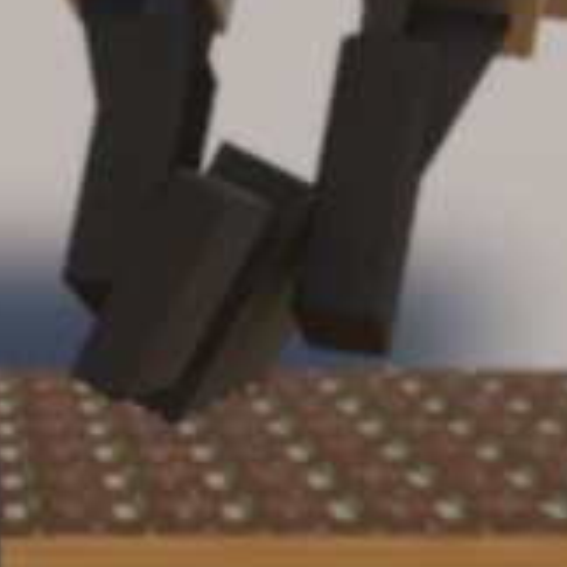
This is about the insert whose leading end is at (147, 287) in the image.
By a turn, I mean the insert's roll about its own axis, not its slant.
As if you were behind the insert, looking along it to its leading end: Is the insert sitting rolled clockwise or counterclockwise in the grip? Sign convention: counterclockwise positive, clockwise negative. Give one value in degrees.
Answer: 21
